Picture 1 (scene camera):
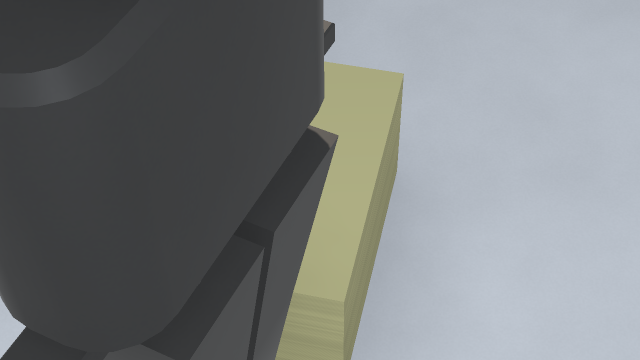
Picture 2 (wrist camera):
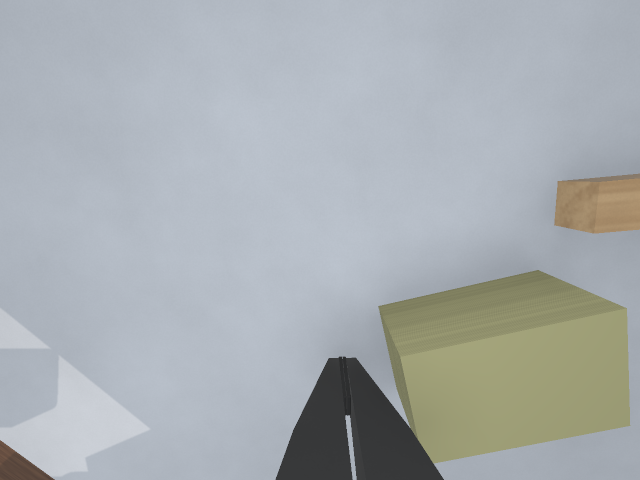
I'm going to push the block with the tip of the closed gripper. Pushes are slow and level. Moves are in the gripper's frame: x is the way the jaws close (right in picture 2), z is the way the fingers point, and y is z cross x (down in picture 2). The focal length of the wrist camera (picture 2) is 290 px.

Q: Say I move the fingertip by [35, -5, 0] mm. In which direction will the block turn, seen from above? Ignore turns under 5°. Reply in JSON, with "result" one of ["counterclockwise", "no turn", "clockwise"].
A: {"result": "no turn"}

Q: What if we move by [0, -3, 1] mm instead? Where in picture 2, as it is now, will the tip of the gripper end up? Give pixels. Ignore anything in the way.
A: [342, 359]
